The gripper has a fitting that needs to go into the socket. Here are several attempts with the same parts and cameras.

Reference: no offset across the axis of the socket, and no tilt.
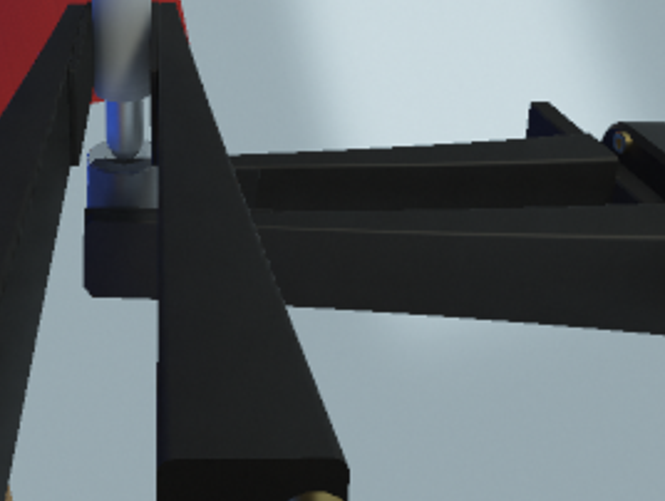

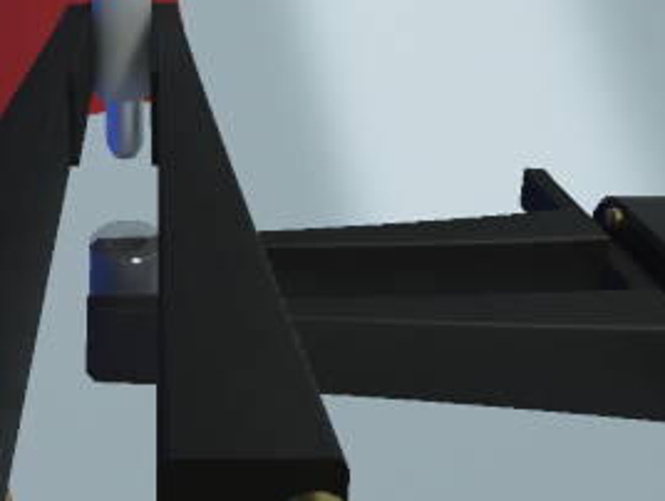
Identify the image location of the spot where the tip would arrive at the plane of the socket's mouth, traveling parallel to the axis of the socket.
[127, 239]
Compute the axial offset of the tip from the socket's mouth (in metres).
0.0191

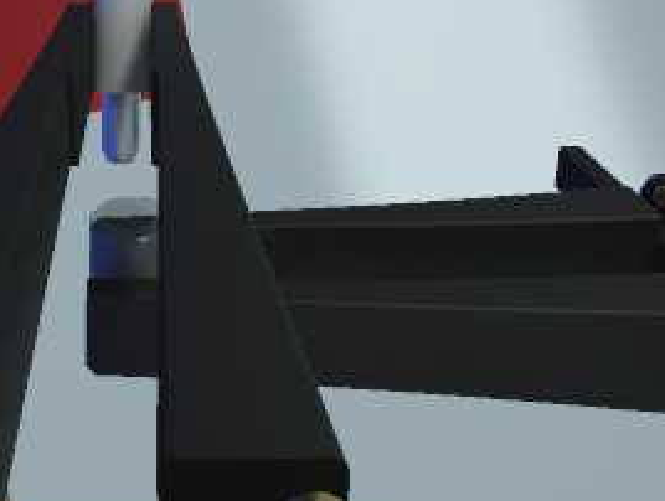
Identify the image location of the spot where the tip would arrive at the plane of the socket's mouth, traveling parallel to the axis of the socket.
[121, 194]
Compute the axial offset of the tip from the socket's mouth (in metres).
0.0069

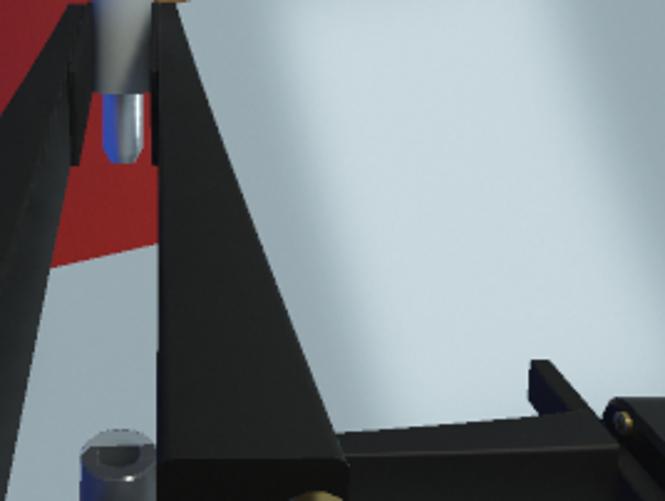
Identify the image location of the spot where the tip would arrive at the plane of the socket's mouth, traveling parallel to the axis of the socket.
[127, 452]
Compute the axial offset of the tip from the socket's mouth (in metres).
0.0590

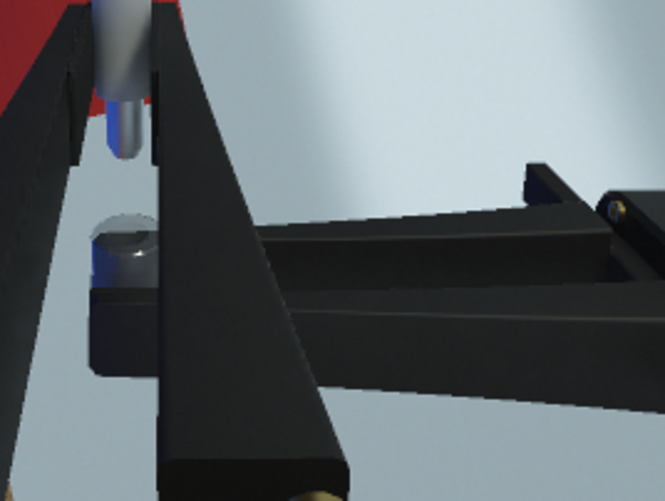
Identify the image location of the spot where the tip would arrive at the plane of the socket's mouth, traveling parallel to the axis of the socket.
[128, 233]
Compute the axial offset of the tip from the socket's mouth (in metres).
0.0177

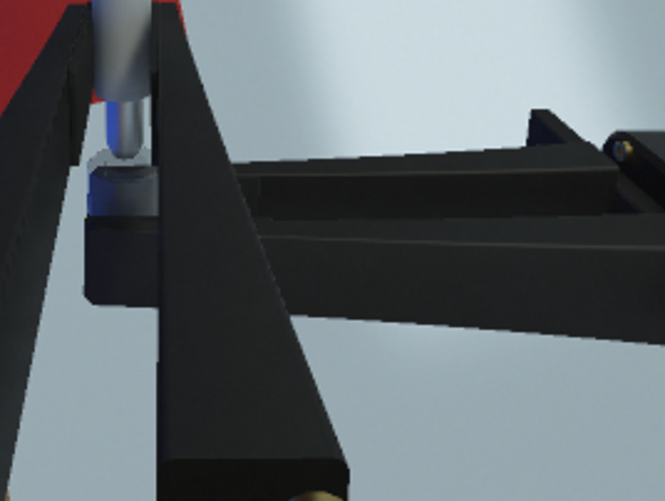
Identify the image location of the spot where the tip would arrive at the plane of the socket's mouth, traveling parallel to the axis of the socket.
[125, 161]
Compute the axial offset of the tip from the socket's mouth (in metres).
0.0017

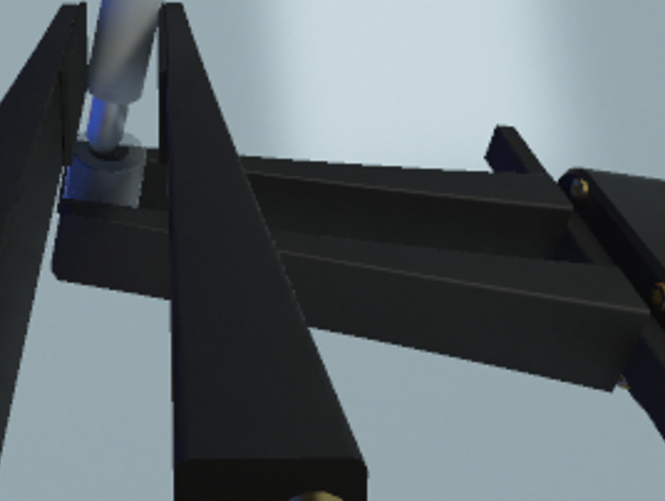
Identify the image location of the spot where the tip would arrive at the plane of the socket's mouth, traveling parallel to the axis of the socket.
[101, 146]
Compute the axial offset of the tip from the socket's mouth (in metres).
0.0003

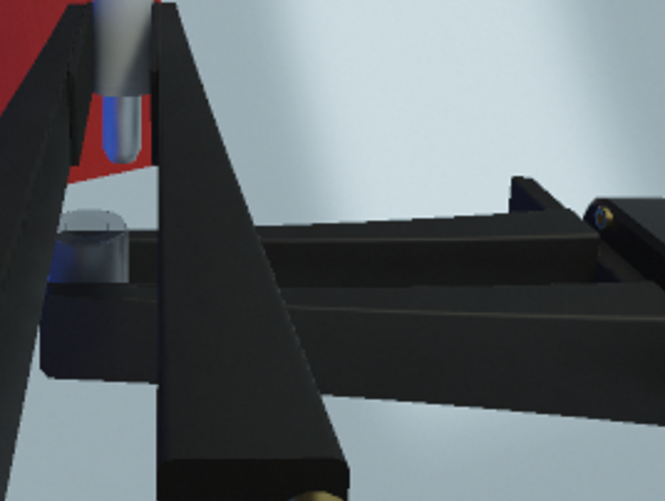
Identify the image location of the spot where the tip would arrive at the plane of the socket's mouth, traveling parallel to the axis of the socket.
[123, 219]
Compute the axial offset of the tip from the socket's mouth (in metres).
0.0122
